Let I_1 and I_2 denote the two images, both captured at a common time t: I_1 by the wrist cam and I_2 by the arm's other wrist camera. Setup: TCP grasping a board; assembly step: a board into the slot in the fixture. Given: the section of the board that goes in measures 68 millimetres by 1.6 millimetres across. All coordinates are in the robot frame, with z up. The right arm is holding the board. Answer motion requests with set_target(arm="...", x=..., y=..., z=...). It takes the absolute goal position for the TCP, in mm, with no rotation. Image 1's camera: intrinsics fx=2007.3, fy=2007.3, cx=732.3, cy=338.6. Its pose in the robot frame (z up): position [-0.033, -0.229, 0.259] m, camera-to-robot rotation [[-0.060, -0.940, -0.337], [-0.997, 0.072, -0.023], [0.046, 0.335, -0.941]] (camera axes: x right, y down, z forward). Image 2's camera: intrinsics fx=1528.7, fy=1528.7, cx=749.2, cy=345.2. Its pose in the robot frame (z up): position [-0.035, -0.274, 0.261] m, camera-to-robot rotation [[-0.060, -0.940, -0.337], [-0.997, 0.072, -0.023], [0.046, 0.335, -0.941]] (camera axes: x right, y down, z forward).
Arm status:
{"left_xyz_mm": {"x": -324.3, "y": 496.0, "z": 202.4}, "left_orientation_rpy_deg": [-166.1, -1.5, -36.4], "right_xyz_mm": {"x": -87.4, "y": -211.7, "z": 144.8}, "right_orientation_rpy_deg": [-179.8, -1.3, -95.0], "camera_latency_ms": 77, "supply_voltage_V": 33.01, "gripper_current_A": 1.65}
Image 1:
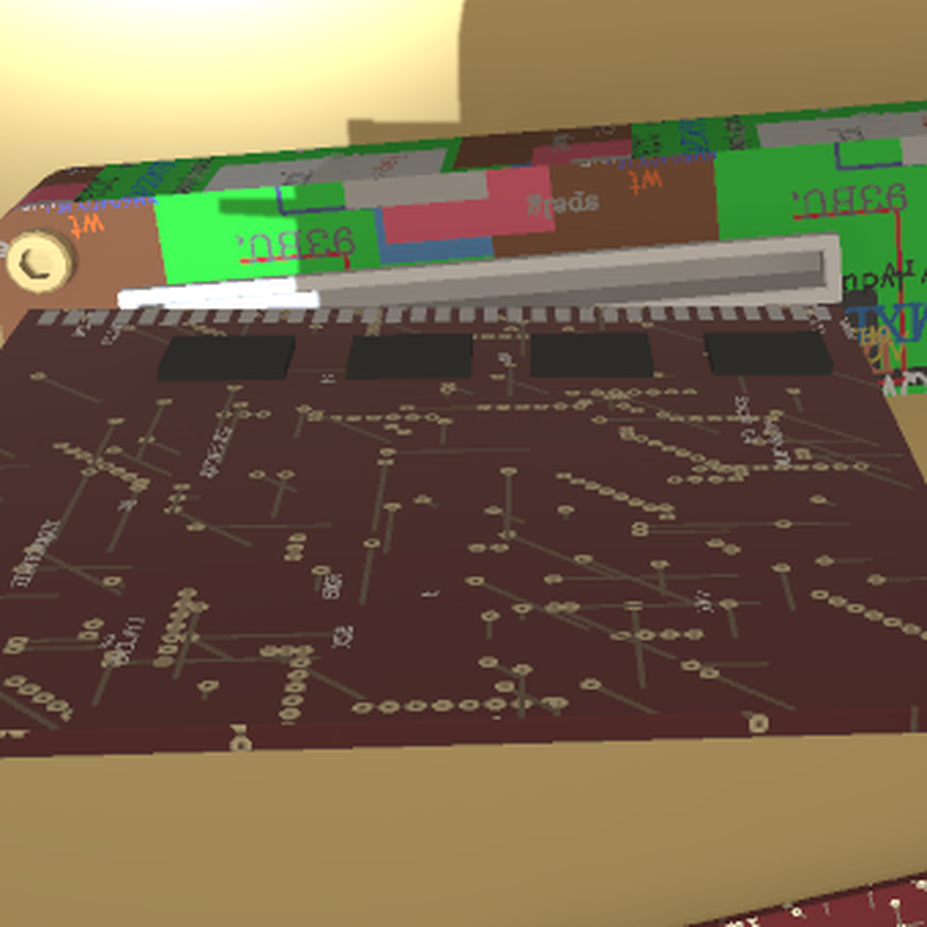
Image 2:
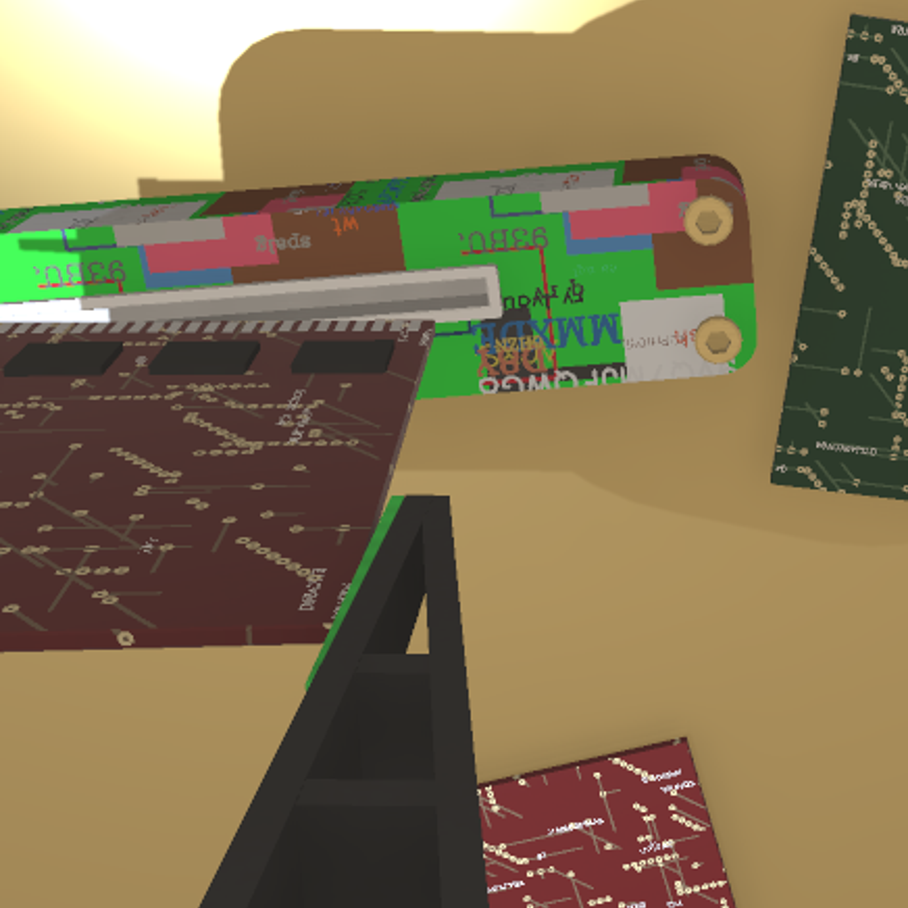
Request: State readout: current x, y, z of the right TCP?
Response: {"x": -87.4, "y": -211.7, "z": 144.8}
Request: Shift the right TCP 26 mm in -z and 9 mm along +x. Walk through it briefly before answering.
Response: Now at {"x": -87.4, "y": -211.7, "z": 144.8}
Move by {"x": 9.0, "y": 0.0, "z": -26.0}
x: -87.4 + 9.0 = -78.4
y: -211.7 + 0.0 = -211.7
z: 144.8 - 26.0 = 118.8
=> set_target(arm="right", x=-78.4, y=-211.7, z=118.8)
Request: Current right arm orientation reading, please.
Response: [-179.8, -1.3, -95.0]
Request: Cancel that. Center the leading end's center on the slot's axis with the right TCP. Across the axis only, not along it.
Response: set_target(arm="right", x=-97.3, y=-211.6, z=144.8)
